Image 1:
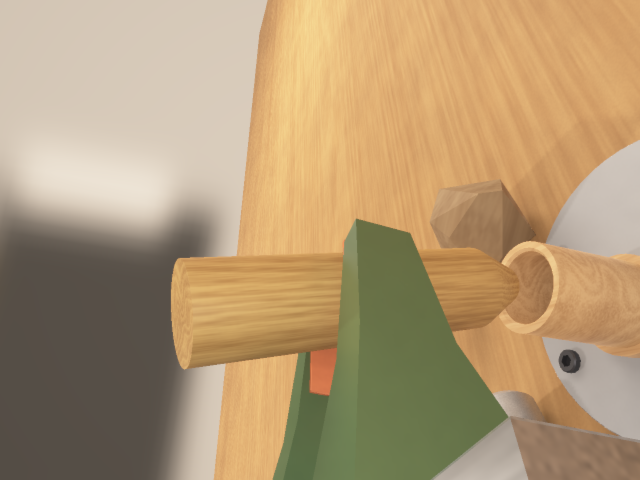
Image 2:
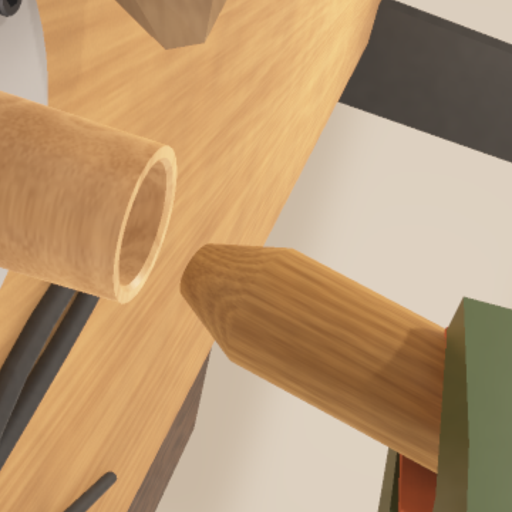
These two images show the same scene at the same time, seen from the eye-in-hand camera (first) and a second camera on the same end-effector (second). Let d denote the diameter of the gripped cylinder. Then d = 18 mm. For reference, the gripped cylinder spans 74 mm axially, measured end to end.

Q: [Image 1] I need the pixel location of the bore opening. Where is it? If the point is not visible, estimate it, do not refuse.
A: (523, 286)
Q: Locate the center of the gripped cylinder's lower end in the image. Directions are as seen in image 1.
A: (504, 284)
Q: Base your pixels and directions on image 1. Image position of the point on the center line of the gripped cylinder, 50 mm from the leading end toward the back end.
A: (313, 301)
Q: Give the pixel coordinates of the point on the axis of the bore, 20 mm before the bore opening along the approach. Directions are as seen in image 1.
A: (452, 274)
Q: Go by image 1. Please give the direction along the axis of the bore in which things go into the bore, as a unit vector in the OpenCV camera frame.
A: [0.95, 0.18, 0.26]
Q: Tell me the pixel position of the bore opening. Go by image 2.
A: (147, 225)
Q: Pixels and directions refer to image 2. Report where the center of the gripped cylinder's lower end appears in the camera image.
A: (198, 270)
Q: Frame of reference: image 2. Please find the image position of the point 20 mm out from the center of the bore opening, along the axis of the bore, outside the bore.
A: (285, 268)
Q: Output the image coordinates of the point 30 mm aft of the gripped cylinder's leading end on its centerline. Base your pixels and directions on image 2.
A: (384, 370)
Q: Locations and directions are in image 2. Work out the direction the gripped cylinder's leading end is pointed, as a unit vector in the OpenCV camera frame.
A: [-0.88, -0.47, 0.07]
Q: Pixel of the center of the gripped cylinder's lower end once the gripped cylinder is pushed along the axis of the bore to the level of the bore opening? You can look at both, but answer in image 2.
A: (138, 251)
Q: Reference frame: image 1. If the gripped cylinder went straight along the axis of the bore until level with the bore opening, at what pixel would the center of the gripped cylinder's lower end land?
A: (534, 290)
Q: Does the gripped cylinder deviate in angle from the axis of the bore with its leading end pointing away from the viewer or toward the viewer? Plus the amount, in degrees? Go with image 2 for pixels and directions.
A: away, 12 degrees
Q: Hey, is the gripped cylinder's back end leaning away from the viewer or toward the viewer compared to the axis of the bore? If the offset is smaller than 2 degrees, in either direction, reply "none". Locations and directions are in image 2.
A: toward
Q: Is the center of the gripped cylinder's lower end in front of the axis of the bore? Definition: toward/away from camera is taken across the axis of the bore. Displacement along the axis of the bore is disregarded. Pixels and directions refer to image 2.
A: yes
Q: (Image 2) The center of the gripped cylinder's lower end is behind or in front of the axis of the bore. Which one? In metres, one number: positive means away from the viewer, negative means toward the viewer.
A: -0.0007
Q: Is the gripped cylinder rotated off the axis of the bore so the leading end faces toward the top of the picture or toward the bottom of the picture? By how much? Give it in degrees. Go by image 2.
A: up, 11 degrees
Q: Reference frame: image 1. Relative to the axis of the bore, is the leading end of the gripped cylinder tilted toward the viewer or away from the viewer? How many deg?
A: away, 12 degrees
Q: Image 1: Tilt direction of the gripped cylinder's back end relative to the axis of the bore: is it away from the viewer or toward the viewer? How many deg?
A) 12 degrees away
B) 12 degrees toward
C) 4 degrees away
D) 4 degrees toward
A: B
